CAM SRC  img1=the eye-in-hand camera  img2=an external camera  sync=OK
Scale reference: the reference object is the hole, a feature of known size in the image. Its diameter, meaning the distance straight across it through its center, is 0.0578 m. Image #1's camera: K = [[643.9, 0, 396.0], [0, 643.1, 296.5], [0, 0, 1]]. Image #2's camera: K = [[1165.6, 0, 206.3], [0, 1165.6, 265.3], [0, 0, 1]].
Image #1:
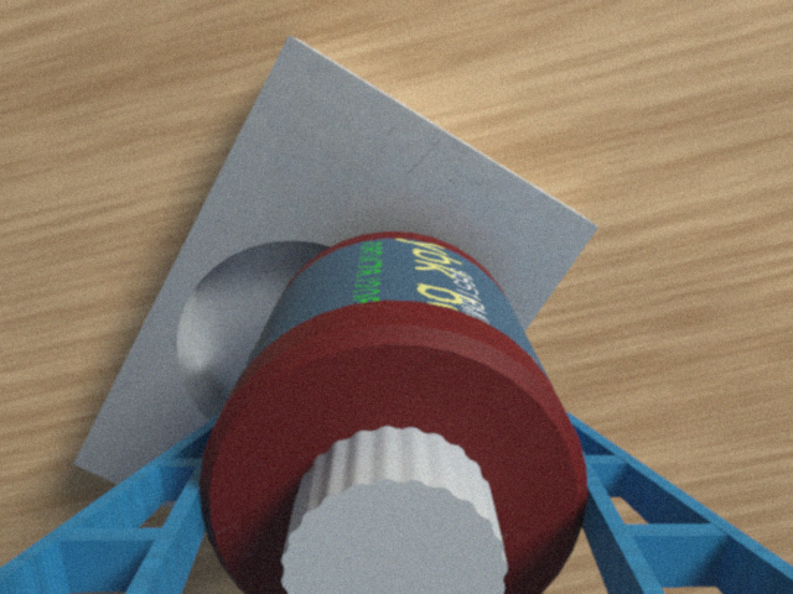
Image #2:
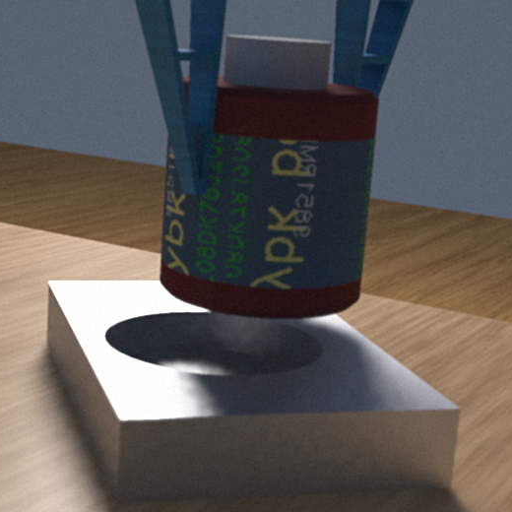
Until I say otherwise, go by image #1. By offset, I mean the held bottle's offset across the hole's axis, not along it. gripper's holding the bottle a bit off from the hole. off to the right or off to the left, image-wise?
to the right
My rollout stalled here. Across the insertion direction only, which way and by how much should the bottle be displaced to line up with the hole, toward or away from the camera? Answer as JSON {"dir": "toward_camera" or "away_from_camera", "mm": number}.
{"dir": "away_from_camera", "mm": 10}
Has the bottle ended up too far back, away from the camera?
No
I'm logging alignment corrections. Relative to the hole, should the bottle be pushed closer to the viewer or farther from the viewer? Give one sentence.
It should be pushed farther from the viewer.
